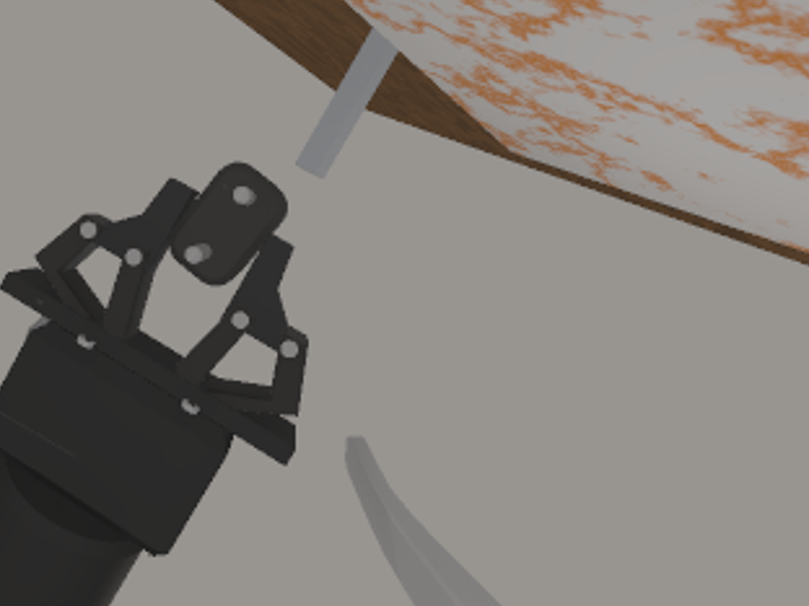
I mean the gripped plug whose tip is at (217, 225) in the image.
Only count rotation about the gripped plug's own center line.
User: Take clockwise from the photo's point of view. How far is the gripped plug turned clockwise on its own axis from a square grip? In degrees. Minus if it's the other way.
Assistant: 9
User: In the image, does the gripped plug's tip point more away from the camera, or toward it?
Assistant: Toward
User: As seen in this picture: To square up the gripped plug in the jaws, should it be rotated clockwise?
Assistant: No
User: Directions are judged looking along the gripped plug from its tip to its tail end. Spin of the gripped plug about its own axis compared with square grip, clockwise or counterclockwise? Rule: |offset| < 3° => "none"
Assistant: Clockwise
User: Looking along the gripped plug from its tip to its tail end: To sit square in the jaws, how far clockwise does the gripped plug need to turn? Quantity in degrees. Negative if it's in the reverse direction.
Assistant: -9
